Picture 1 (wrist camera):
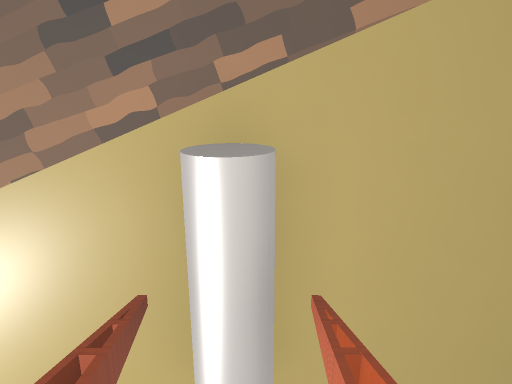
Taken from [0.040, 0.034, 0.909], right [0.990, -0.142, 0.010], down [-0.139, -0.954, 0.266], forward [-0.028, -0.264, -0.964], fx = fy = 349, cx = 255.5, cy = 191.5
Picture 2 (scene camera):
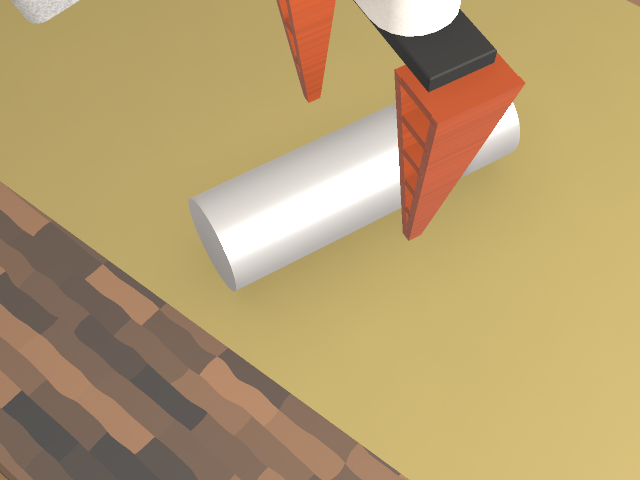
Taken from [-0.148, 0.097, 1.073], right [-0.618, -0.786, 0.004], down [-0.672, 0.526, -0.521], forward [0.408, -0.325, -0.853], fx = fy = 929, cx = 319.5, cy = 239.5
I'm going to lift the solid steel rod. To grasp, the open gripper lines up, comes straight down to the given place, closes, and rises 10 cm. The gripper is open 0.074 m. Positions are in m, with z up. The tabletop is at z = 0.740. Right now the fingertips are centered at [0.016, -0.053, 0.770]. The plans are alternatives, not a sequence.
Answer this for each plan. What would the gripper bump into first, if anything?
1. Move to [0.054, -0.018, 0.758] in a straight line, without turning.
The solid steel rod
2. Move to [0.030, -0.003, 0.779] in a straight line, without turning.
Nothing
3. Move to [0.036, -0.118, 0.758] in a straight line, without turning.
The solid steel rod
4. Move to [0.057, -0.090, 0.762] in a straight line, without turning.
The solid steel rod
